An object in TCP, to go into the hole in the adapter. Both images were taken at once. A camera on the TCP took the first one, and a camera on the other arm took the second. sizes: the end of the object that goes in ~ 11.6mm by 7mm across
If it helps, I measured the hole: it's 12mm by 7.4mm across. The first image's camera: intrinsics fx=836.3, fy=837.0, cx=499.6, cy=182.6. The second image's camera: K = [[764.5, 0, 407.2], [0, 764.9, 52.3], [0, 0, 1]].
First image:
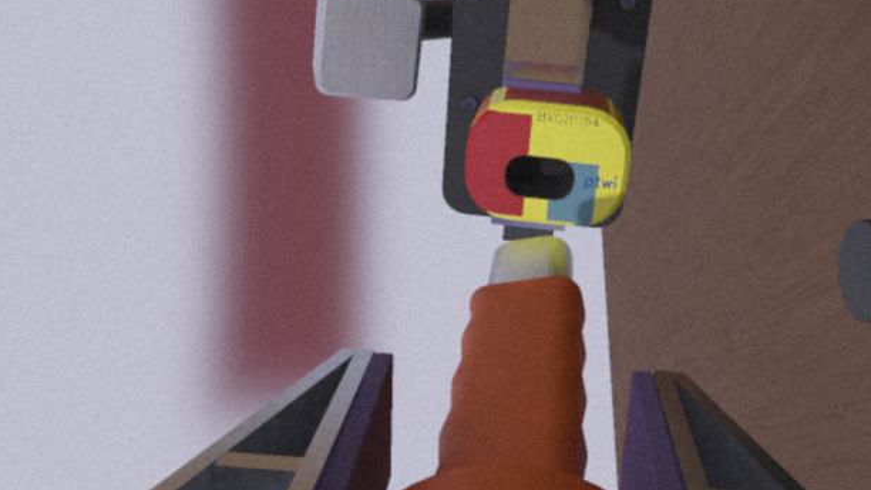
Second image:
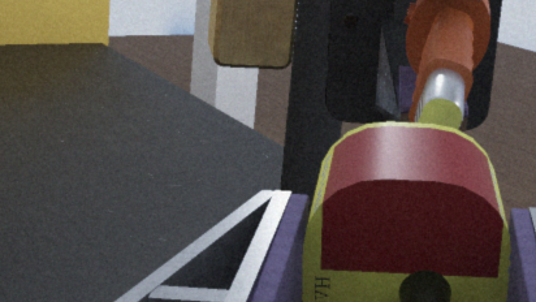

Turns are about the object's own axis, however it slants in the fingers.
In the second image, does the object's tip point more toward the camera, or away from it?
toward

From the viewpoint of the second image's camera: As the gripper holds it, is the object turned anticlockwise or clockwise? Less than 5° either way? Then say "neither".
clockwise

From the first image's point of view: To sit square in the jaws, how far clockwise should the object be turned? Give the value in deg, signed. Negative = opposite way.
14

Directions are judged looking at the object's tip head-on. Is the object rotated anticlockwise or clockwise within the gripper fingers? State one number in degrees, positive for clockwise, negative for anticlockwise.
14
